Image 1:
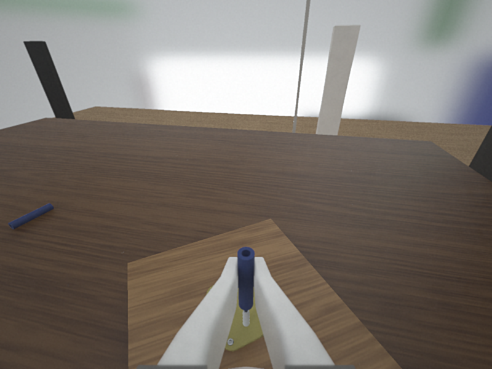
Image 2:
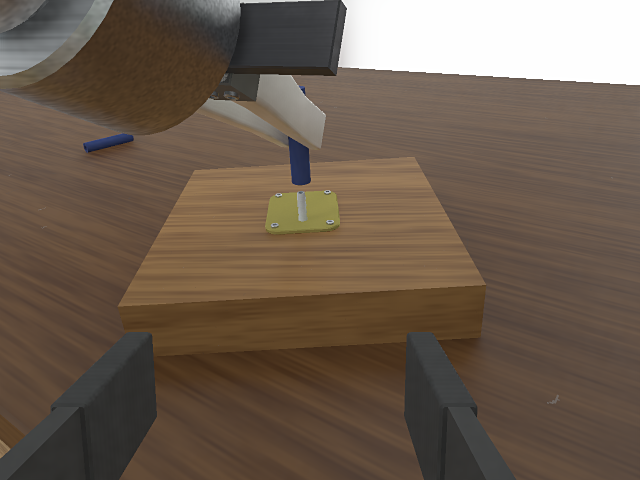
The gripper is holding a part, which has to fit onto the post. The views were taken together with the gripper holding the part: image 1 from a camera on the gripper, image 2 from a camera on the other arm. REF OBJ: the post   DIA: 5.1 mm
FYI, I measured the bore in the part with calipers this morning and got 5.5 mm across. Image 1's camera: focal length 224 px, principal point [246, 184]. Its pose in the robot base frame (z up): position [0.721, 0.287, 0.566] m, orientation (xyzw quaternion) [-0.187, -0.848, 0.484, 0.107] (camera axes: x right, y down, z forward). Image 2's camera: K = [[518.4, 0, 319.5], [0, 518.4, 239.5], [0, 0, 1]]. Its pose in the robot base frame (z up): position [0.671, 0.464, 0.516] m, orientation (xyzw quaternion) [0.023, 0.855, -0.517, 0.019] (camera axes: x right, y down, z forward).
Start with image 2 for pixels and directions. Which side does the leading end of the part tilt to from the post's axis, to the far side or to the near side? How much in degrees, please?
0°

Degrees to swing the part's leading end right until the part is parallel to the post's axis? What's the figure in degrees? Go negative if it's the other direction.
0
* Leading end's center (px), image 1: [245, 303]
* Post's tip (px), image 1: [246, 310]
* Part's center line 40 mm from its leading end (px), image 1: [246, 264]
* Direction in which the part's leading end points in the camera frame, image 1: [0.00, 0.87, 0.50]
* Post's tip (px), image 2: [300, 192]
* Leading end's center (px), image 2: [301, 182]
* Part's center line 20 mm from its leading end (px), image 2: [298, 145]
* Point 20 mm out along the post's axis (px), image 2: [298, 156]
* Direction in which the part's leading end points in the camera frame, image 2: [0.05, 0.89, 0.46]
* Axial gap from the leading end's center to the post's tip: 5.3 mm
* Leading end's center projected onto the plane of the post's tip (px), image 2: [302, 191]
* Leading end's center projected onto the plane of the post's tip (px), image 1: [245, 308]

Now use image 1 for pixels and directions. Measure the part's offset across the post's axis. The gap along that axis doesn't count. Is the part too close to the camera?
No.

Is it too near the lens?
No
